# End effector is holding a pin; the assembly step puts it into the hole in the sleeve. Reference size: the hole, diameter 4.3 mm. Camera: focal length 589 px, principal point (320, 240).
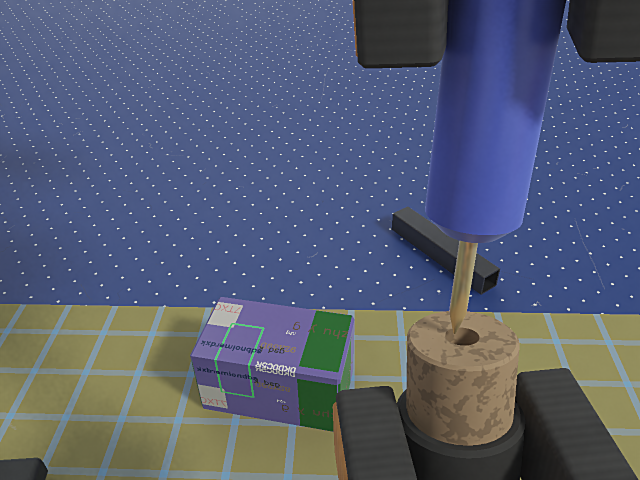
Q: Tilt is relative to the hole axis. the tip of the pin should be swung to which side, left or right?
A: right

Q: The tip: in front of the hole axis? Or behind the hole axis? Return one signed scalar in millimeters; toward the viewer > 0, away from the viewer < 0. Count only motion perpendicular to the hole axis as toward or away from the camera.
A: -0.3

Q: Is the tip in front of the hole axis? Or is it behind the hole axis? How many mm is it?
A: Behind, 0.3 mm

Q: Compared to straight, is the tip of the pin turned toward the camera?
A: No

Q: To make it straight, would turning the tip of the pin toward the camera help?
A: Yes

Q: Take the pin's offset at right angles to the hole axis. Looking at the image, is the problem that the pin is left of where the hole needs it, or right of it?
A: It's left of it.
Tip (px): (454, 333)
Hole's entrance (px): (462, 336)
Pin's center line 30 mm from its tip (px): (491, 96)
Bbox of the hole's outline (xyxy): [445, 327, 479, 345]
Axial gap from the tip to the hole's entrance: 0.2 mm
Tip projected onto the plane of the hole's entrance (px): (454, 334)
